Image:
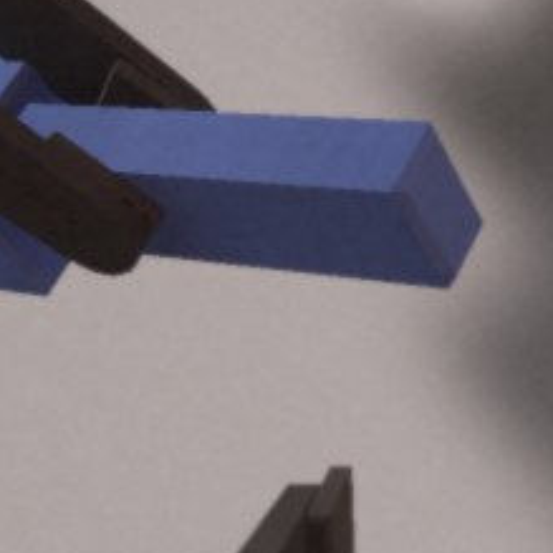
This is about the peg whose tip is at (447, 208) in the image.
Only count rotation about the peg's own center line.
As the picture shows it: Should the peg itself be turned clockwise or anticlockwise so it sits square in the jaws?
clockwise
